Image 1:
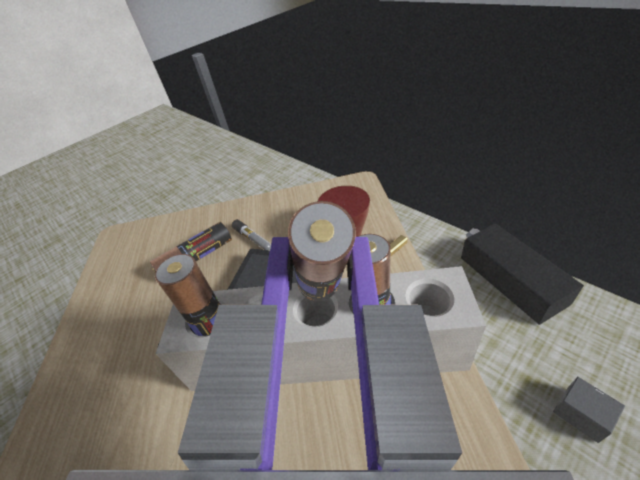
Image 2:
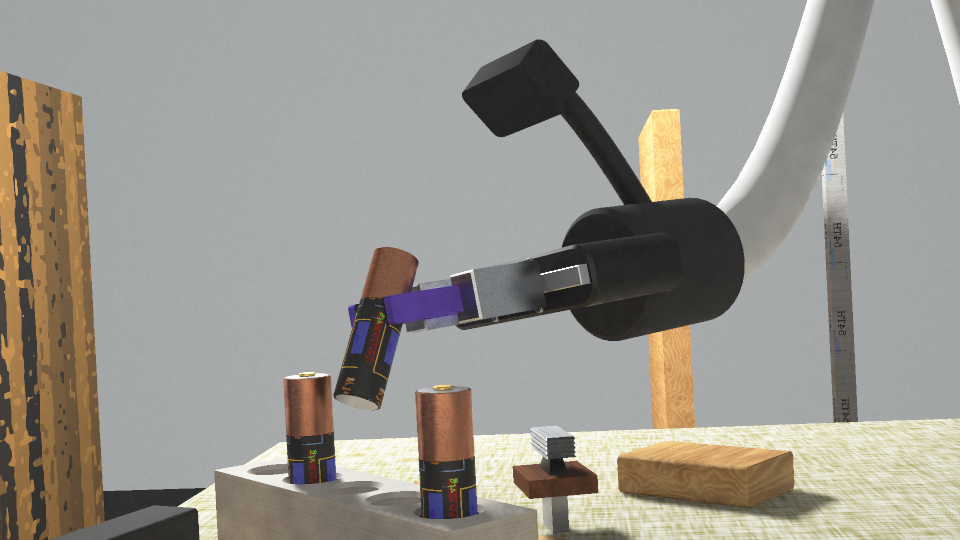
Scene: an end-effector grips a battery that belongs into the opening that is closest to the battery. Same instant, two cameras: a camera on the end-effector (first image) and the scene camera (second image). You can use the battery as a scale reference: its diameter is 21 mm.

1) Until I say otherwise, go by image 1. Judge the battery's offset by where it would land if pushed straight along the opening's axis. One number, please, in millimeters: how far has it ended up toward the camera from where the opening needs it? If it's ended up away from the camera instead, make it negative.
+9 mm
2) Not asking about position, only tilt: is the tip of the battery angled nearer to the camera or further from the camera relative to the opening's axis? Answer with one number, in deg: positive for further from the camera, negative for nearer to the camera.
27.9
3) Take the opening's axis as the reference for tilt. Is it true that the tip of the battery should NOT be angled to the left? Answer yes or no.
yes
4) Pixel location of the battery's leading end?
[318, 280]
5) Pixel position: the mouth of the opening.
[315, 307]
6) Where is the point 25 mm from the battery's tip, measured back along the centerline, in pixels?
[319, 267]
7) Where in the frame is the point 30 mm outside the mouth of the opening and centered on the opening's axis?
[307, 274]
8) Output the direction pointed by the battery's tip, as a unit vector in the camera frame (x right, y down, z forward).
[-0.02, 0.32, 0.95]
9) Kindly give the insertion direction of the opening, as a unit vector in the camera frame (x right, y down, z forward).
[0.14, 0.71, 0.69]
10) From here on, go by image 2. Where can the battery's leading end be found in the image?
[356, 402]
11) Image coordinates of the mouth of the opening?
[353, 487]
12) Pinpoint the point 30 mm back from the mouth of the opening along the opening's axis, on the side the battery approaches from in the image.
[349, 416]
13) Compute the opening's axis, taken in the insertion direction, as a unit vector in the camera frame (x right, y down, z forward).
[0.05, 1.00, 0.01]
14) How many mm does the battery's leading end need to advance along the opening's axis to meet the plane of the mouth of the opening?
34 mm
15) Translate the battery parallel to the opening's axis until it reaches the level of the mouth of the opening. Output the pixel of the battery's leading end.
[360, 482]
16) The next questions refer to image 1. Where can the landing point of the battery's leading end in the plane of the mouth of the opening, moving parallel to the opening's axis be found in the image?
[326, 318]
